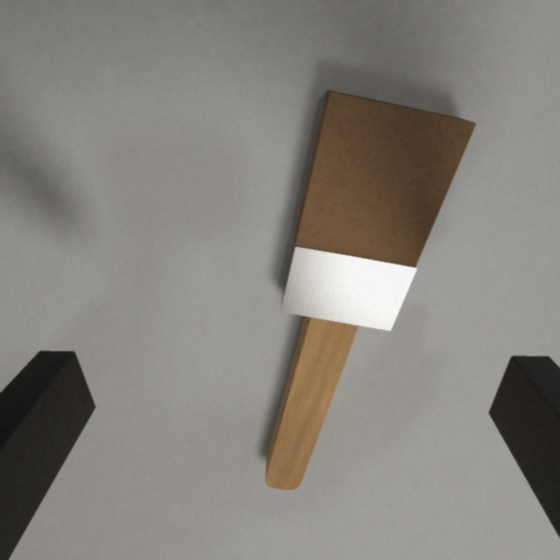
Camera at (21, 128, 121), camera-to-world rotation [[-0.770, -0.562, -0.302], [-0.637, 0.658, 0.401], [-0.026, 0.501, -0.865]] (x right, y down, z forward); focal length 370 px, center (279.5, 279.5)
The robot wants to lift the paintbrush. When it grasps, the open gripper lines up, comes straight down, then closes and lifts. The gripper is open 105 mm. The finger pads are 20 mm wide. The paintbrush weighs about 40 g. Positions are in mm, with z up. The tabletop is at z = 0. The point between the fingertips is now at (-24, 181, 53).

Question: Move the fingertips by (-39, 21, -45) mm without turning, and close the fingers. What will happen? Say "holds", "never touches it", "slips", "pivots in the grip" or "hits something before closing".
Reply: slips
